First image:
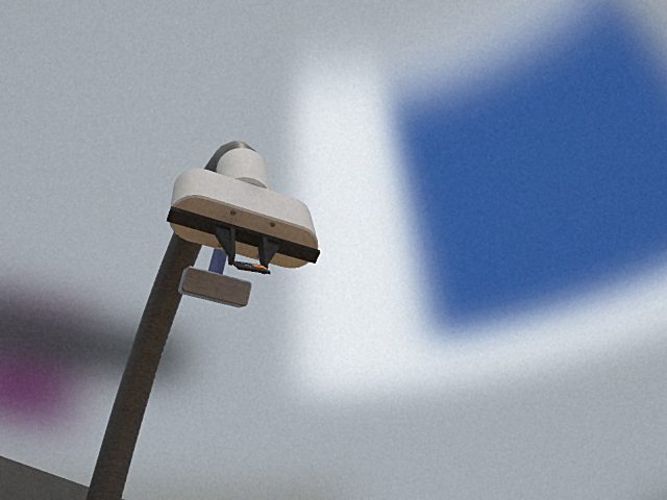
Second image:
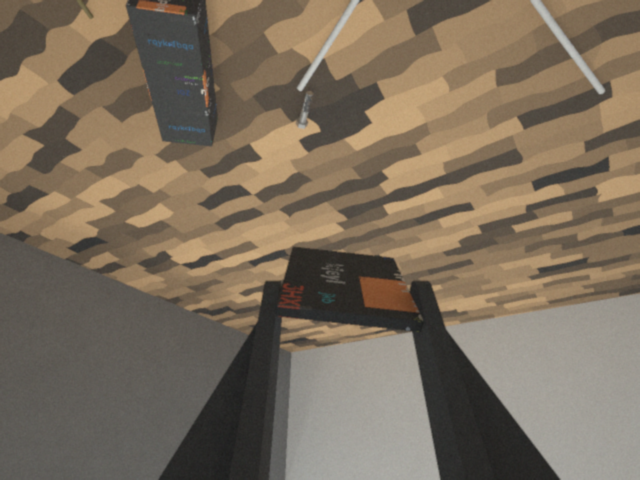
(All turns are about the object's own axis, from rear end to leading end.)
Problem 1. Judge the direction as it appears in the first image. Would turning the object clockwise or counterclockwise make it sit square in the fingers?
clockwise
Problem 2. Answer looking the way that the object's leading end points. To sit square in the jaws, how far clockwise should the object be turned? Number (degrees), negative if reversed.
-6
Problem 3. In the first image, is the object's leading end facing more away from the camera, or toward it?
toward
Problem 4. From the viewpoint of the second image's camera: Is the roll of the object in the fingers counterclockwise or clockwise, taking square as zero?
clockwise
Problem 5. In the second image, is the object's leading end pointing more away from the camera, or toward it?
away
